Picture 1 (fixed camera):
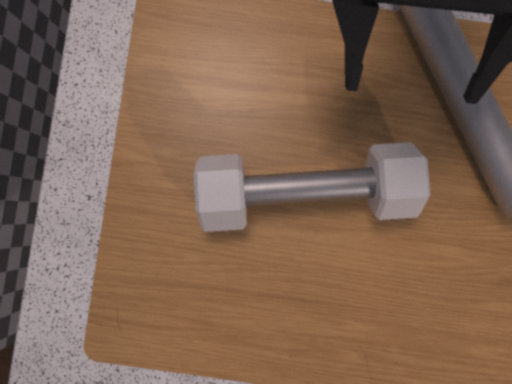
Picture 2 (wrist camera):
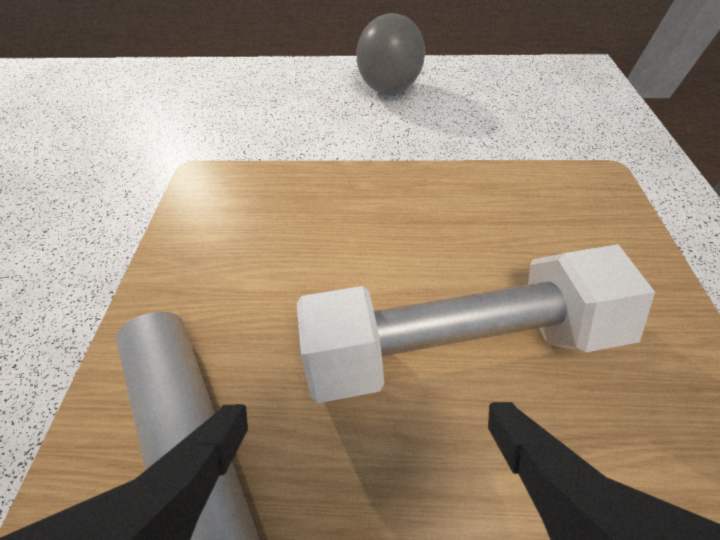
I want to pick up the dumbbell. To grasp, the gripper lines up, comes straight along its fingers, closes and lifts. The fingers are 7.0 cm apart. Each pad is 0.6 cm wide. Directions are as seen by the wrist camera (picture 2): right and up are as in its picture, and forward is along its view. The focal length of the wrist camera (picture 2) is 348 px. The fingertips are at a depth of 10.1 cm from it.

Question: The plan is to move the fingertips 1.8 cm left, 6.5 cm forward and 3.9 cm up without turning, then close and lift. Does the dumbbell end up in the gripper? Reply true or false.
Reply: false

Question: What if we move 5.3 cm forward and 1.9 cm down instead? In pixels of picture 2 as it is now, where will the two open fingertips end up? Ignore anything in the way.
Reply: (286, 409) and (443, 408)

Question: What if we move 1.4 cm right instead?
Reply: (296, 417) and (537, 415)

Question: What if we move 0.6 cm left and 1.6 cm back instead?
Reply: (202, 444) and (487, 442)

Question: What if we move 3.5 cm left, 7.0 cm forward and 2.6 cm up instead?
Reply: (222, 304) and (364, 302)

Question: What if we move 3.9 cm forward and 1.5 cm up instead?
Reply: (278, 339) and (452, 337)

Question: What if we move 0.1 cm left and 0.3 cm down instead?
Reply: (243, 426) and (483, 425)
